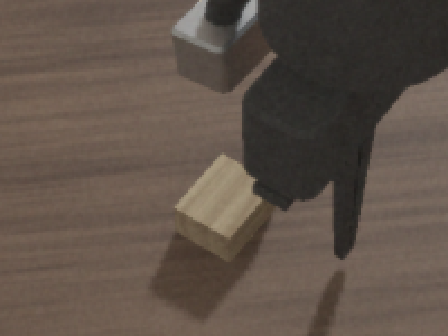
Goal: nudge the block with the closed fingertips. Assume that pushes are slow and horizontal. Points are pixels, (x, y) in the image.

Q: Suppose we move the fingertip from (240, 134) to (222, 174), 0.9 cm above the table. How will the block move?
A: It slides, and turns counterclockwise by about 5° (seen from above).
